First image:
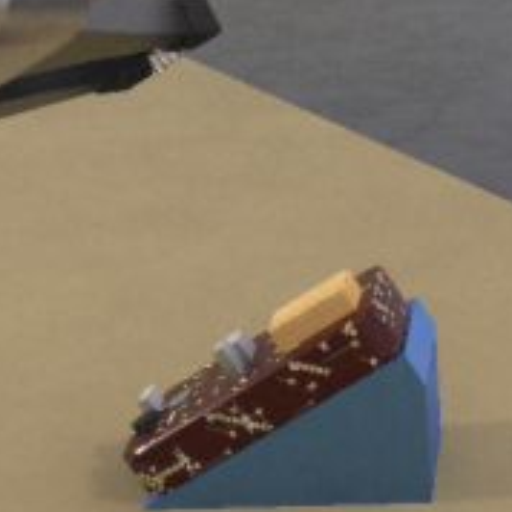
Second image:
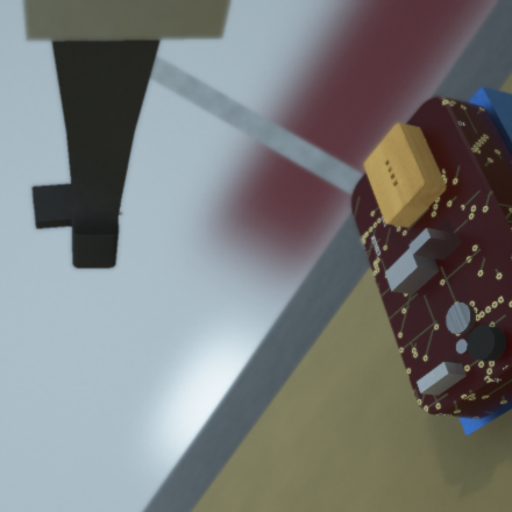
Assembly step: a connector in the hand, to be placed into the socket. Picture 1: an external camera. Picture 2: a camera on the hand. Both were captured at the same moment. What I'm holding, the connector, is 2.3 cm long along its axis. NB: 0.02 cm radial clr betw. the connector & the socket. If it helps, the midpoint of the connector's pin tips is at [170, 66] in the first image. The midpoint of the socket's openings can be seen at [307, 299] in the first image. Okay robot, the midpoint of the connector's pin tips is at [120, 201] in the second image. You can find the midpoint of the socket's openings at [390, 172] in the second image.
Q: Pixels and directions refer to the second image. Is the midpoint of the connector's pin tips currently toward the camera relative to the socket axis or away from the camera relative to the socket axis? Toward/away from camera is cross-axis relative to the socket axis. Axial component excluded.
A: away

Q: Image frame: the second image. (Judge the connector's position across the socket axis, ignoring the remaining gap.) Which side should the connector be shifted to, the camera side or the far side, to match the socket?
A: The camera side, 14.1 mm.

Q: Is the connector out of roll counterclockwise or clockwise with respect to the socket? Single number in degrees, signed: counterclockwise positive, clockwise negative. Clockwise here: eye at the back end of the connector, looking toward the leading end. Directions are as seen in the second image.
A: -9

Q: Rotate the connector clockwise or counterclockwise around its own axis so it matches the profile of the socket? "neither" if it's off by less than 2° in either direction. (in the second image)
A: counterclockwise

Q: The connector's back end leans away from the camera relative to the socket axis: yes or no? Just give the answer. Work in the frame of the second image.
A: yes

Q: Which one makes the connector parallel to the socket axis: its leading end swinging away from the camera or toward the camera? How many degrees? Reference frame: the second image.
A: 7° away
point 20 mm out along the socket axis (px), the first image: [264, 236]
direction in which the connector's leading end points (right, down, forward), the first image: [0.57, 0.82, -0.07]
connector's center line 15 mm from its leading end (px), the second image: [63, 205]
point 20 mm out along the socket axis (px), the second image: [324, 159]
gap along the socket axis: 66.8 mm
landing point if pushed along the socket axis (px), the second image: [340, 238]
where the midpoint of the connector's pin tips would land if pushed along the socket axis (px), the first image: [311, 273]

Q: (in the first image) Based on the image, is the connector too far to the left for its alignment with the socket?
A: No

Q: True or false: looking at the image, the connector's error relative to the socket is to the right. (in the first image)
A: True
